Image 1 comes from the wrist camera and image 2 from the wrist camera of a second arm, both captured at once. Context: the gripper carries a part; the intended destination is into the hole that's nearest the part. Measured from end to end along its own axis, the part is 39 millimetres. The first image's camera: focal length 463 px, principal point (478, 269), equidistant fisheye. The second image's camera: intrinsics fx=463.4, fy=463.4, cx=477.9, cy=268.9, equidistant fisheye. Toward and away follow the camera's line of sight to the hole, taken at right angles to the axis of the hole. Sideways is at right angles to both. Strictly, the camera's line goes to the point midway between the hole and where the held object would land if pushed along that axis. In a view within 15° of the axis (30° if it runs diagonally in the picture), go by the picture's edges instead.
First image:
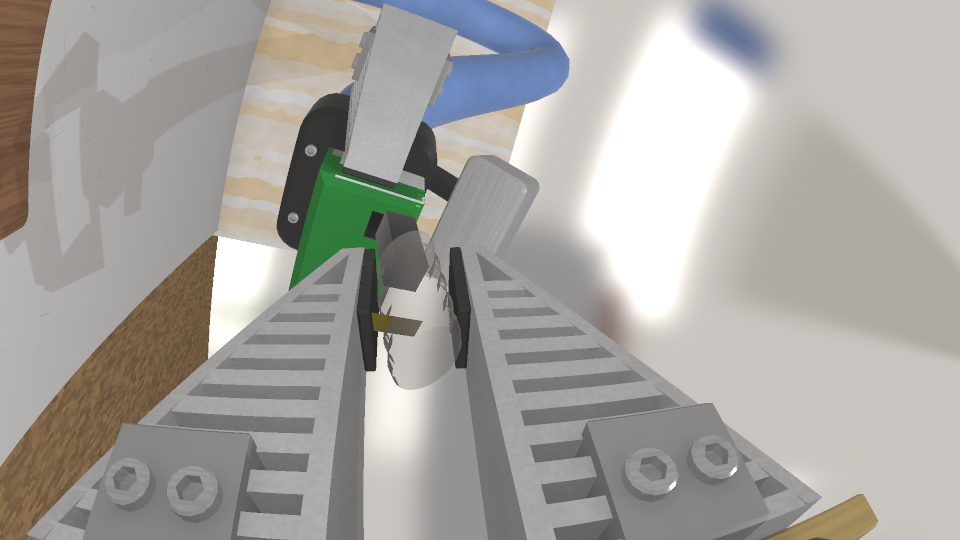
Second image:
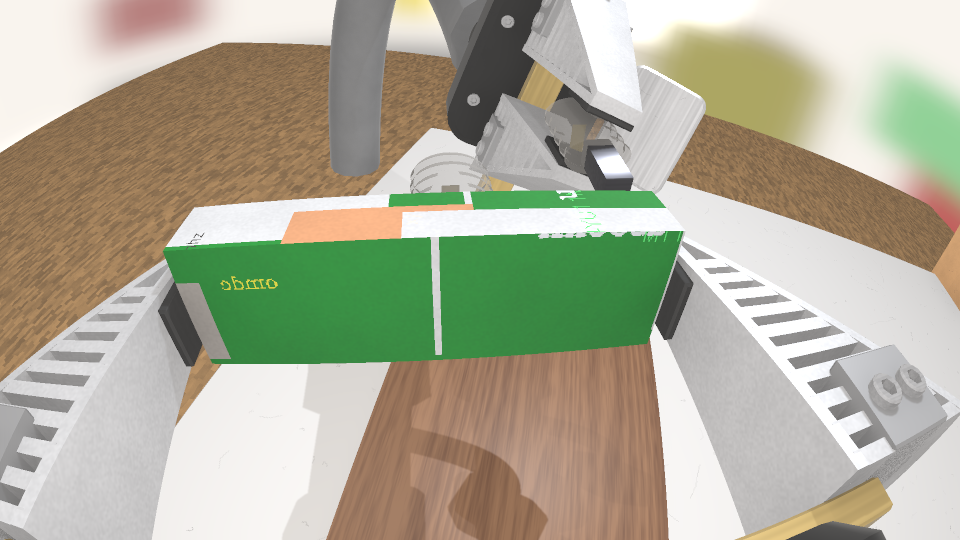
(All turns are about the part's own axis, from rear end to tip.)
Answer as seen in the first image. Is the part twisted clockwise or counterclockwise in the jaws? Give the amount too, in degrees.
Clockwise, 24°
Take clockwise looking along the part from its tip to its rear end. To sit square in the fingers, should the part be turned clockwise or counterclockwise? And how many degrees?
Clockwise, 24°
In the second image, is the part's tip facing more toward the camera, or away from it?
Toward
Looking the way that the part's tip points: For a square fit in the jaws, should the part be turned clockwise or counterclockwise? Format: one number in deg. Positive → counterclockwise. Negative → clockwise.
24
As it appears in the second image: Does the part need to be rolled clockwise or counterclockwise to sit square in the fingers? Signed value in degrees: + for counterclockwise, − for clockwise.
-24
